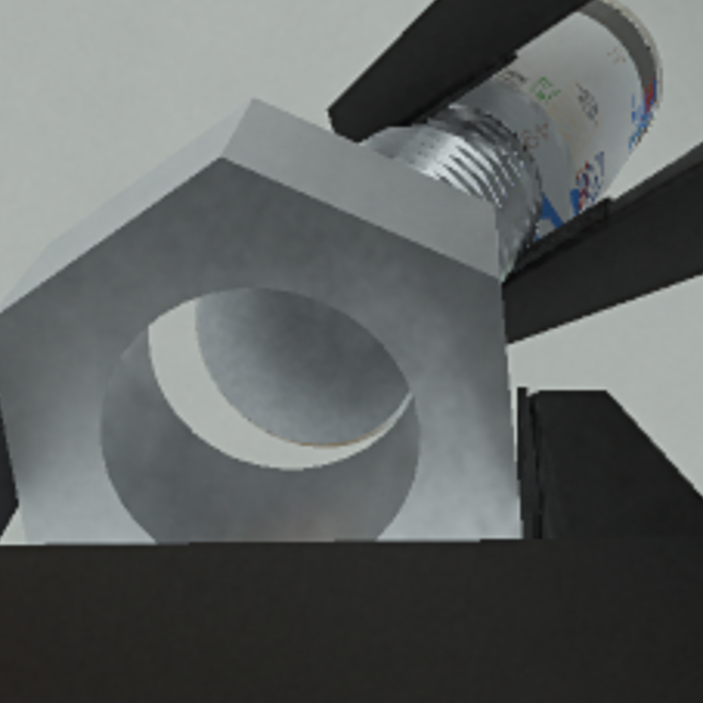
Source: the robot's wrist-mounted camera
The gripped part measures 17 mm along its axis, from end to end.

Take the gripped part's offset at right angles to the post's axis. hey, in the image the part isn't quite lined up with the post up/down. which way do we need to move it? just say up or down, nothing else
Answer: down
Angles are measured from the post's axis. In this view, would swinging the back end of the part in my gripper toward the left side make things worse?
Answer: No
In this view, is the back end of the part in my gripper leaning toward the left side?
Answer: No
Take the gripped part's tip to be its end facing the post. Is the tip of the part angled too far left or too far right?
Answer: Too far left
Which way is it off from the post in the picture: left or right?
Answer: Right
